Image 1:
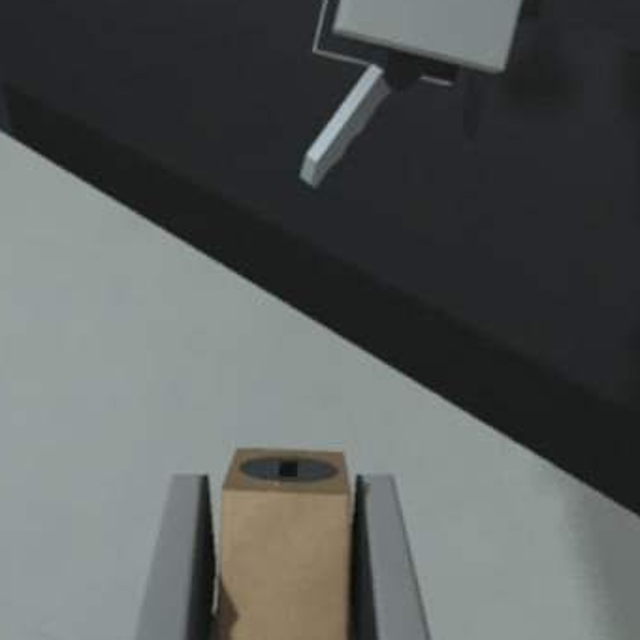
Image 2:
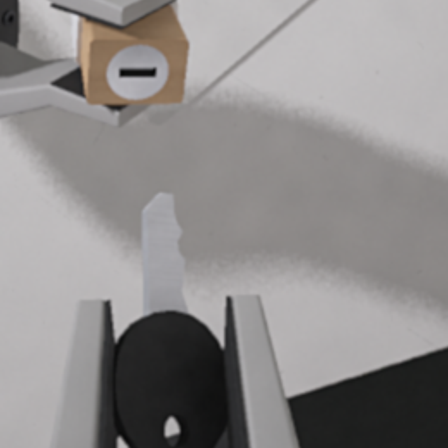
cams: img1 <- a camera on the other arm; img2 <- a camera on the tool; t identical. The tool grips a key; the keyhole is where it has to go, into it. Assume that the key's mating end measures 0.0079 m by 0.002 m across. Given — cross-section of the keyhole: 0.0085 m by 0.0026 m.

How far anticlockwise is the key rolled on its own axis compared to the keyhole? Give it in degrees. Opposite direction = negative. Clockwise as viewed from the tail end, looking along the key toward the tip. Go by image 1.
-20
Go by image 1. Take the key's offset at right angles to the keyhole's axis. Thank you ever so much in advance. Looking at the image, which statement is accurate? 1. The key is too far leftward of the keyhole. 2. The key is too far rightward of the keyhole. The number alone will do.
2
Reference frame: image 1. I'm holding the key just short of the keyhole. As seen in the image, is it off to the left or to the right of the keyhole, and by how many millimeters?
To the right, 2 mm
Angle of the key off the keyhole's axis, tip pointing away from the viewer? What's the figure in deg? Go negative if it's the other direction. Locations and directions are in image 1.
+5
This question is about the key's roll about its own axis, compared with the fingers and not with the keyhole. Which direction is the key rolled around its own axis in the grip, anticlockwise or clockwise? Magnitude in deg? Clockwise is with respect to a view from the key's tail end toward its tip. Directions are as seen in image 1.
Clockwise, 30 degrees
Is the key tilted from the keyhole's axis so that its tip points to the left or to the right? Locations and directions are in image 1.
Left
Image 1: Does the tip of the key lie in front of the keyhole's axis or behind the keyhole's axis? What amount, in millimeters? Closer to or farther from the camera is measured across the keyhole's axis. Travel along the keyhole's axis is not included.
In front, 1 mm
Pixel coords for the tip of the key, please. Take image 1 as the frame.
(307, 182)
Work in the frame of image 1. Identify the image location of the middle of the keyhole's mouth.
(288, 469)
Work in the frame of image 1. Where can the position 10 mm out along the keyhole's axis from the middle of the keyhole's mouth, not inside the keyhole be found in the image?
(290, 394)
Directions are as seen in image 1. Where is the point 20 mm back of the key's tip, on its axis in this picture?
(386, 72)
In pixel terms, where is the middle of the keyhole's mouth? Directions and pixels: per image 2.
(137, 72)
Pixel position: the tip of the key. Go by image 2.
(164, 195)
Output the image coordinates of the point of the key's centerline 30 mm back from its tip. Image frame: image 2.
(171, 396)
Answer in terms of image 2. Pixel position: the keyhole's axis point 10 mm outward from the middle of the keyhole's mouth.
(144, 95)
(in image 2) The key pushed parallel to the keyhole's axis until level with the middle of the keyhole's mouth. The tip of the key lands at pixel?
(133, 79)
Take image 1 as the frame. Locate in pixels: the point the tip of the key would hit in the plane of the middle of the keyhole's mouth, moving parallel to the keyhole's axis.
(300, 471)
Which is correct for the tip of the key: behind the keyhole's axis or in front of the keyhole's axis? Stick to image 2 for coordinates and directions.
Behind
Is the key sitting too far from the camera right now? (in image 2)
Yes
